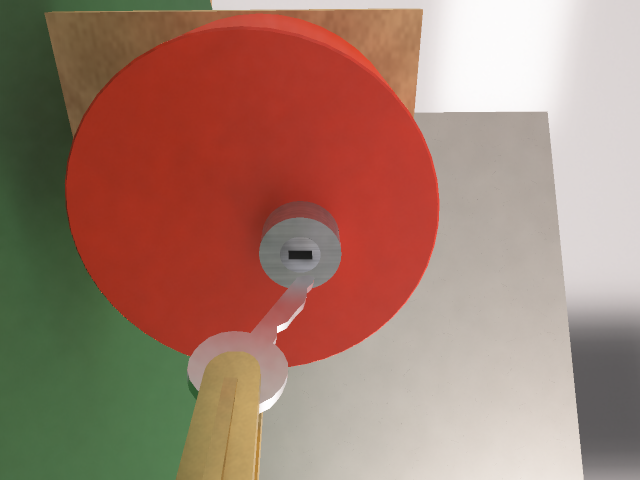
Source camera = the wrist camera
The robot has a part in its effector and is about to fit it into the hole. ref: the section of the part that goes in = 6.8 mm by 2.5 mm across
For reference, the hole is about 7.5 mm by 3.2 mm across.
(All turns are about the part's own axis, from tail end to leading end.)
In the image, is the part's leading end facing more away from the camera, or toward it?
away

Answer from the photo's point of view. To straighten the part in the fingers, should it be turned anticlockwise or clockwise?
anticlockwise
